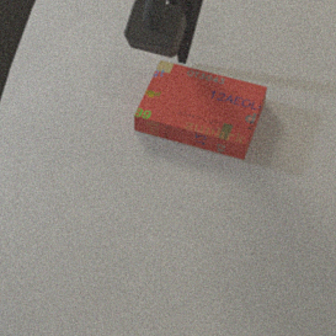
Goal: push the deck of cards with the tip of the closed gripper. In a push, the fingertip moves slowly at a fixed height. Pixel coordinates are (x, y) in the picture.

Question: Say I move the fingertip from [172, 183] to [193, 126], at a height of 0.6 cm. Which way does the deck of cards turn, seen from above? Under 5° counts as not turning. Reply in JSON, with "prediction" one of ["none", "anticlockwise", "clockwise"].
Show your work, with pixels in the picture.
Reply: In the picture, it goes mostly up.
The center of mass is at [200, 108].
The push's line passes through the center of mass.
Pushing up, through the center of mass, slides it with almost no turn.
Answer: {"prediction": "none"}
